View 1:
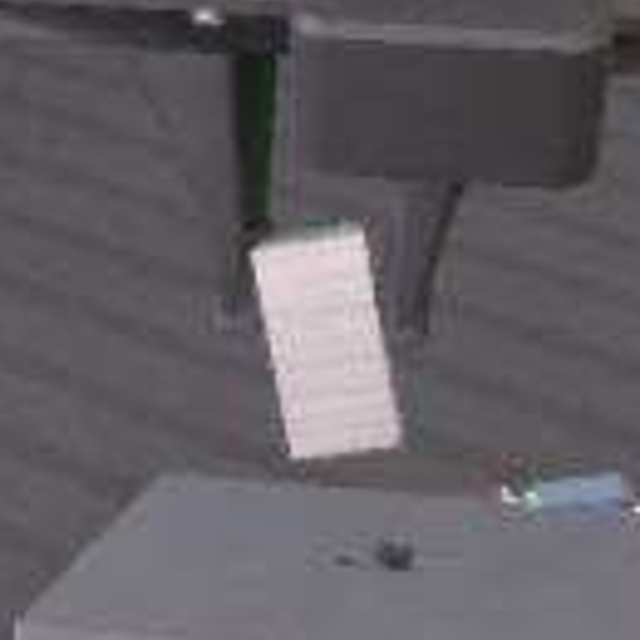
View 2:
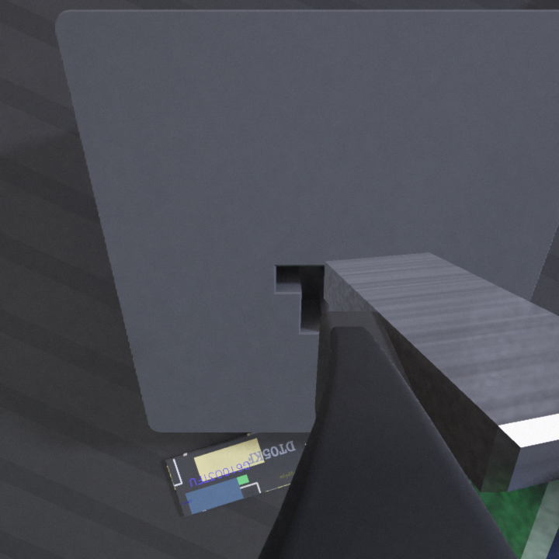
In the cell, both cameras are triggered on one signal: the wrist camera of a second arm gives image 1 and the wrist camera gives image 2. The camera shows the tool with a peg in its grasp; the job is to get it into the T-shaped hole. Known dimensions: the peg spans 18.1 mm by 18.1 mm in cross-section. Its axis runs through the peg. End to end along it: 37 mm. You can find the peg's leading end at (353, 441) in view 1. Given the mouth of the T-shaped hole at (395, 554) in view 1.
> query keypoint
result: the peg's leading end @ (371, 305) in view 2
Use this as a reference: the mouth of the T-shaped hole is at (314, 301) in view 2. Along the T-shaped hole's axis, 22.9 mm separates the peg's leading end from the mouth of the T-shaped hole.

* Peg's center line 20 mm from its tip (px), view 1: (332, 327)
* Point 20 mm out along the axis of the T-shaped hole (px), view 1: (402, 445)
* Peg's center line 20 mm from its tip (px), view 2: (444, 374)
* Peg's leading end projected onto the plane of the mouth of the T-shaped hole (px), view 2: (348, 252)
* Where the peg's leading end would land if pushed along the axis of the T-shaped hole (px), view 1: (346, 571)
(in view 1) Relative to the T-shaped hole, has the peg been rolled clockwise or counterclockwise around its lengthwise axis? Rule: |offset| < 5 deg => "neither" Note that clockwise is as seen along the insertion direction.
neither
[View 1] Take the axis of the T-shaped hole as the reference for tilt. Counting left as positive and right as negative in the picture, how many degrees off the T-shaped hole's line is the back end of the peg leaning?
13.0°
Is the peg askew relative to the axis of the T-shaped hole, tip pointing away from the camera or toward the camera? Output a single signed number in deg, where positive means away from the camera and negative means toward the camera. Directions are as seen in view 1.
4.8
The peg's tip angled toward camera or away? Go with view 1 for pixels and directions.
away
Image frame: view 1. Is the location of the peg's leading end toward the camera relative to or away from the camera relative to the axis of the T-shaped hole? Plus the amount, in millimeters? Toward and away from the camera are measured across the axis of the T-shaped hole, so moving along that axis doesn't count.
Toward, 12 mm
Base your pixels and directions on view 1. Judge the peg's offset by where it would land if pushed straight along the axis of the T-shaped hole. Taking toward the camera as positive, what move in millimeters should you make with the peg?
-12 mm
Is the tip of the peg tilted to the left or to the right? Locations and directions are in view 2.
The tip is tilted to the left.
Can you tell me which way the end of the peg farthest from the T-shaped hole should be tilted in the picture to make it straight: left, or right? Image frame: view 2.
Left
